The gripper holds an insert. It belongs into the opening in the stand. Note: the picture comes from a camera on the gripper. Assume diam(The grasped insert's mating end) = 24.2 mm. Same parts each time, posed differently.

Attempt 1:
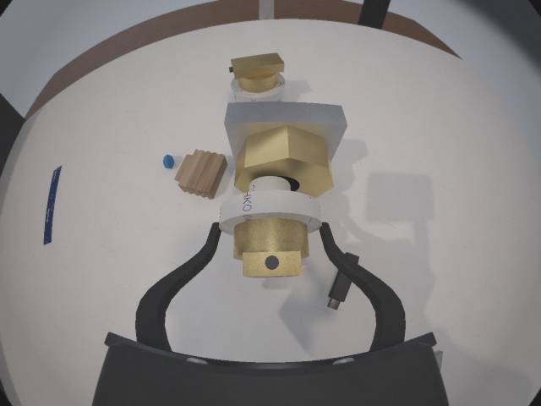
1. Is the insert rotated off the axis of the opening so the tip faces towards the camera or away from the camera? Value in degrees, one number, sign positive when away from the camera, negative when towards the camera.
1

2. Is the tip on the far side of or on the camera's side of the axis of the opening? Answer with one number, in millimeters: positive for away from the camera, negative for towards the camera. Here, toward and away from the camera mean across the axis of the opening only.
-6.1
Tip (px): (269, 185)

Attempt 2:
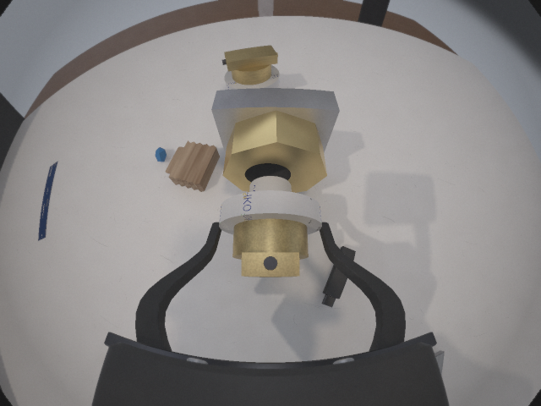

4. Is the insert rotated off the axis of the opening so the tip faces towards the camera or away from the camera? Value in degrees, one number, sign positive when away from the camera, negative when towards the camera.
0

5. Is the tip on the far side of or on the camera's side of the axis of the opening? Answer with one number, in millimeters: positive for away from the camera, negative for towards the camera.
1.1
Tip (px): (270, 185)

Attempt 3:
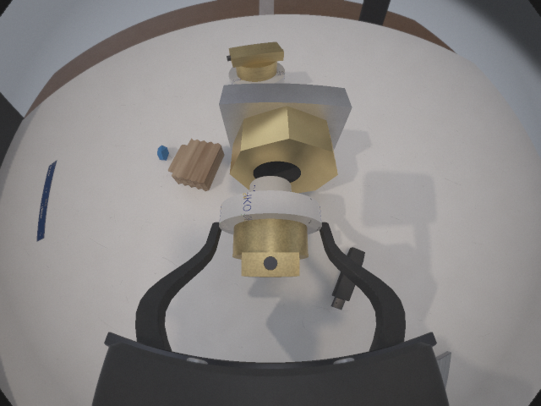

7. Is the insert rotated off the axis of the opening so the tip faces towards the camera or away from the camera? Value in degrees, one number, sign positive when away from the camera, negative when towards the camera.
0

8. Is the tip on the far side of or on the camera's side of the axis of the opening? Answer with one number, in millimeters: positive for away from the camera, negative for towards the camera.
5.8
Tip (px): (270, 185)

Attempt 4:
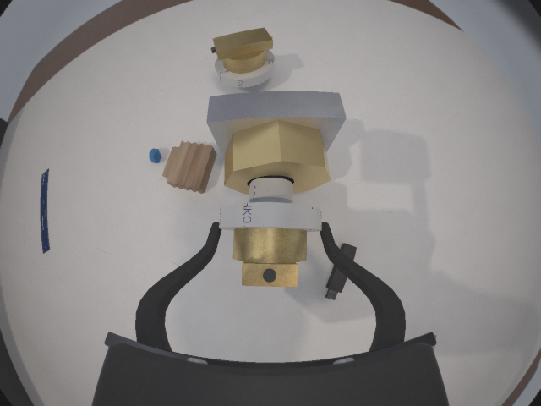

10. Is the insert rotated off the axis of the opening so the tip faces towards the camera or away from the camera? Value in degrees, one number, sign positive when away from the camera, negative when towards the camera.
-1

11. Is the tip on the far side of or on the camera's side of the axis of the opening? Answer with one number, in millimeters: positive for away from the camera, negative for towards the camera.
-2.6
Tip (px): (271, 183)

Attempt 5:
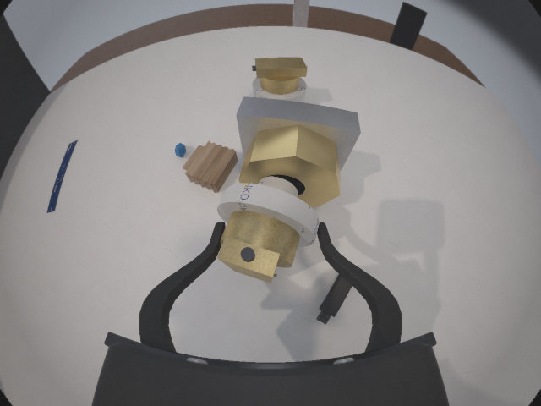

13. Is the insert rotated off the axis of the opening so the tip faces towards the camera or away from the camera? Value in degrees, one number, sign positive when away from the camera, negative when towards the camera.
2

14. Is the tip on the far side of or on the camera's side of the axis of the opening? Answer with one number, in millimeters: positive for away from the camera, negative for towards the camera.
-1.5
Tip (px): (278, 188)
